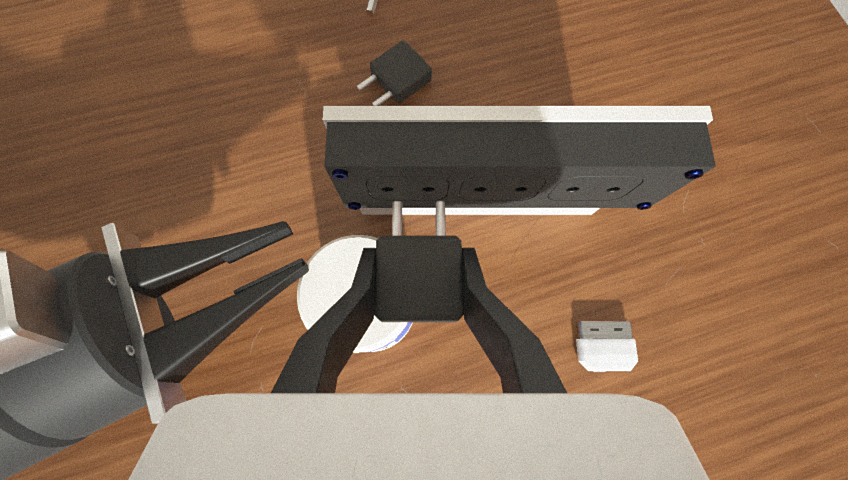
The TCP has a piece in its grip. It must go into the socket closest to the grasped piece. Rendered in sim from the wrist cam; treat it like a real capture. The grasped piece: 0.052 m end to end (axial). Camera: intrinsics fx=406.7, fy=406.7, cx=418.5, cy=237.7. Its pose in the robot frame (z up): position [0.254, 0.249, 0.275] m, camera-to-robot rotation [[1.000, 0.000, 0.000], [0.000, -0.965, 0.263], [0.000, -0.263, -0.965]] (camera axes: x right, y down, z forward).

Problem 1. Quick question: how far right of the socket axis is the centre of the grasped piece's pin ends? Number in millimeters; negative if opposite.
4.9
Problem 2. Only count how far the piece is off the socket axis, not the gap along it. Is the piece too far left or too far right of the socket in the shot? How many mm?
Right, 4.9 mm
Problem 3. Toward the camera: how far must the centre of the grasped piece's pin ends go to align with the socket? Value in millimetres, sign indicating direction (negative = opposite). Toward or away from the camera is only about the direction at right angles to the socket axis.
-7.3
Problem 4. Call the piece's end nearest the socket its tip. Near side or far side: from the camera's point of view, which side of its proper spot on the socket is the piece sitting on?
Near side
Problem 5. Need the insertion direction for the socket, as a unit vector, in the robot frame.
[0.00, 1.00, 0.00]
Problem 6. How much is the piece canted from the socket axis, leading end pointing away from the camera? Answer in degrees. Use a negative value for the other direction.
0
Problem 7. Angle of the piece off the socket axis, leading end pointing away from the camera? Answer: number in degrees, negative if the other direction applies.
0
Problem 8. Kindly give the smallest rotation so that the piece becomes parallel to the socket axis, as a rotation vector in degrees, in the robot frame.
[0, 0, 0]
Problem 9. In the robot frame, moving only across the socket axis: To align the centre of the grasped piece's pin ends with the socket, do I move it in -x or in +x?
-x
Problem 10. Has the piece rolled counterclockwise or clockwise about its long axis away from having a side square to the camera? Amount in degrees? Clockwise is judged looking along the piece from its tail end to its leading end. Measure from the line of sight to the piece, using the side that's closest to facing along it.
0°
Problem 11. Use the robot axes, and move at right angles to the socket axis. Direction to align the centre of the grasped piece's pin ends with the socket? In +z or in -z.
-z
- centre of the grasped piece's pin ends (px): (418, 202)
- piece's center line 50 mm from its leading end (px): (419, 316)
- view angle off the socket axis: 68°
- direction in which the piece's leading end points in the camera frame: [0.00, -0.96, 0.26]
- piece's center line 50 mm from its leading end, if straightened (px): (418, 316)
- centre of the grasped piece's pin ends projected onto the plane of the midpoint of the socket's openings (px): (418, 183)
